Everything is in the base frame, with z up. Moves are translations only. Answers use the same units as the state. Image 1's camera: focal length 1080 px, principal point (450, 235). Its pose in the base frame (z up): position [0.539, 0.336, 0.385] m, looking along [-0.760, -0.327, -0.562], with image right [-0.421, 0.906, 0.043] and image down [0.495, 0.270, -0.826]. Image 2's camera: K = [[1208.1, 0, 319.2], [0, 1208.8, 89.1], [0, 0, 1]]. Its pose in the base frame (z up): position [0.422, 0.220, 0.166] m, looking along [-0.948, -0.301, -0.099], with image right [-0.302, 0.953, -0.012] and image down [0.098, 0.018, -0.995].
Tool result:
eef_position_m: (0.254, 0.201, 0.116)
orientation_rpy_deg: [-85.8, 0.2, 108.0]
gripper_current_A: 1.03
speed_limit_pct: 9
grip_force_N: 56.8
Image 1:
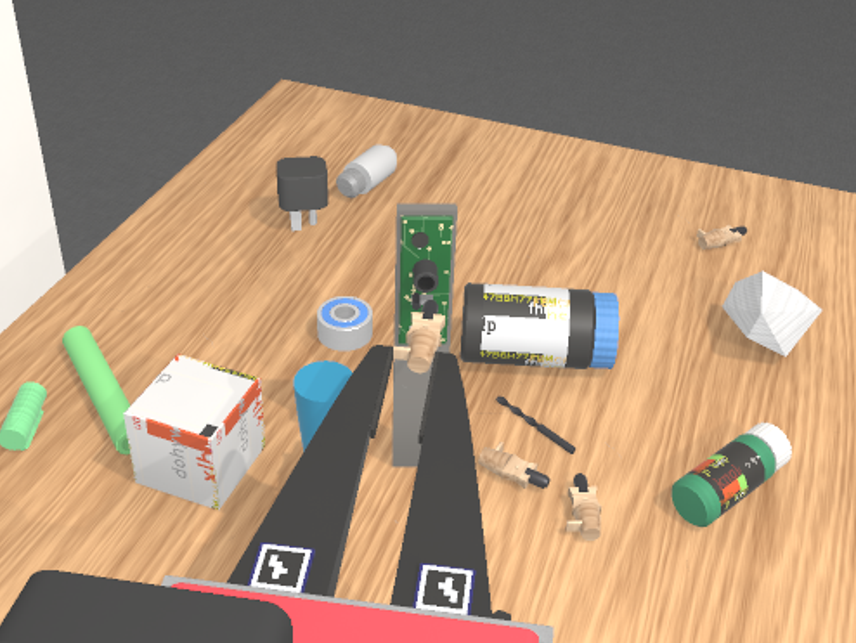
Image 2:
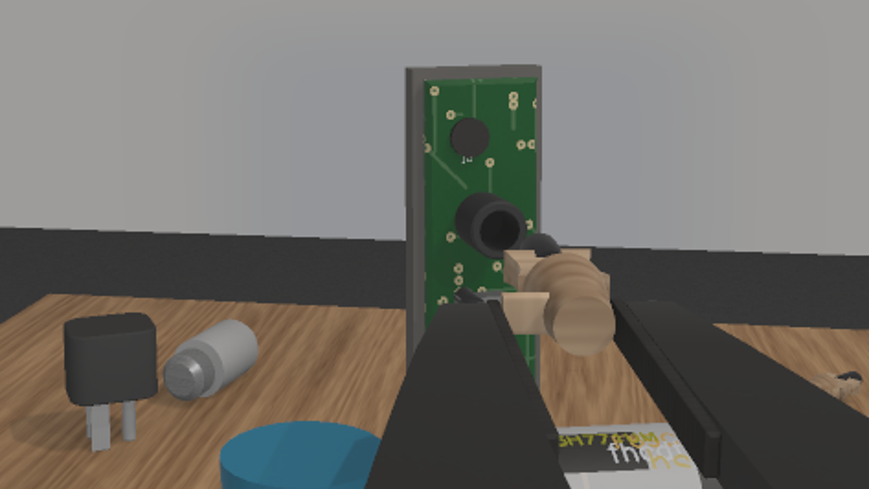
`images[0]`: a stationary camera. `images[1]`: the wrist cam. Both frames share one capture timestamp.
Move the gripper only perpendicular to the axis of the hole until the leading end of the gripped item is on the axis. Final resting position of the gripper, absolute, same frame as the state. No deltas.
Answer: (0.255, 0.200, 0.116)
